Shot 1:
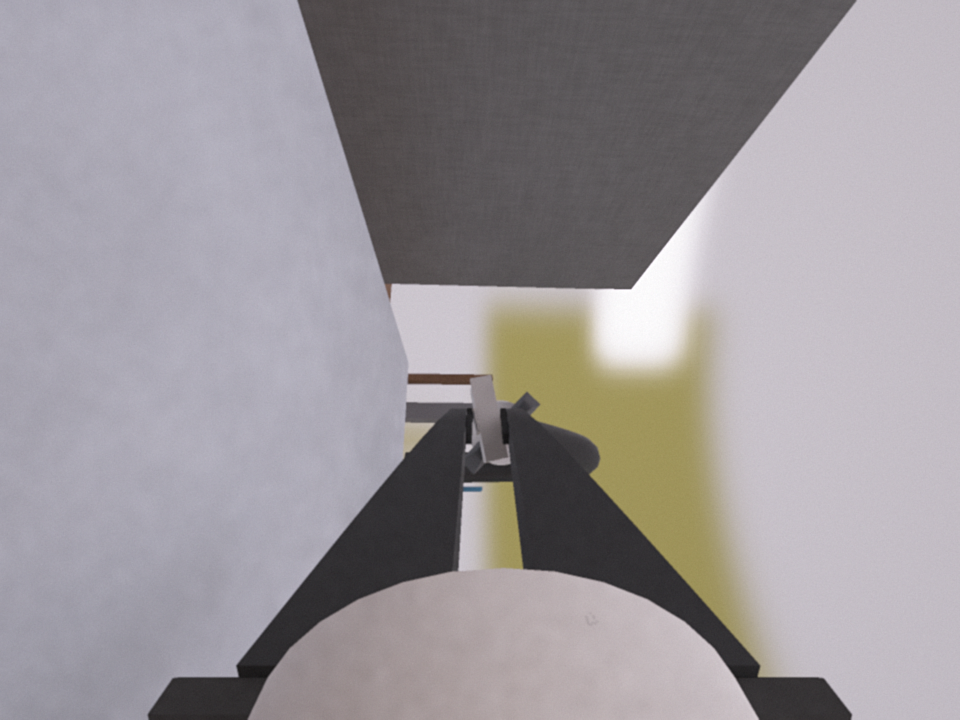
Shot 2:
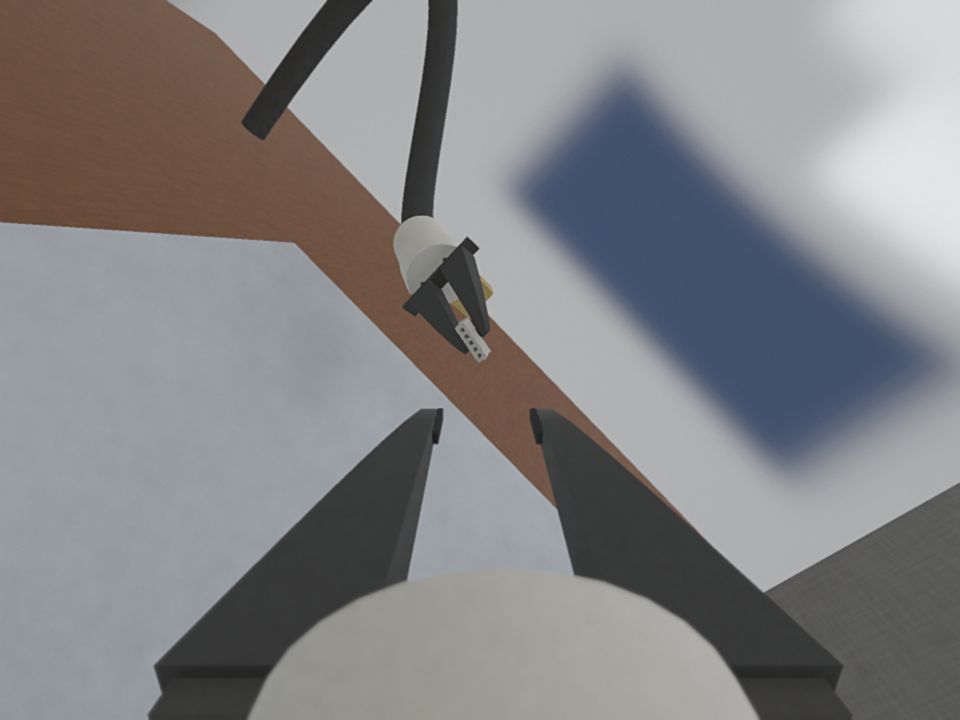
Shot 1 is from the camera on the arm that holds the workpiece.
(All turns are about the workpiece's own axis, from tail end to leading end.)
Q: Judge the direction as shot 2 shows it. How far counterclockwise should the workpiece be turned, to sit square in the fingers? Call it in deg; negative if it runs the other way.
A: 11
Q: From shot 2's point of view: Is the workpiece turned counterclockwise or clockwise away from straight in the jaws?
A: clockwise
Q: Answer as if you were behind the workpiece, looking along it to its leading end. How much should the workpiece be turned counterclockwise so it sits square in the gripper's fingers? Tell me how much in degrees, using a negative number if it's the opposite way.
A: -11
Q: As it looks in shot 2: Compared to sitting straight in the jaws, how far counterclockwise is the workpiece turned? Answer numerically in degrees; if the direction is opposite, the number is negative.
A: -11
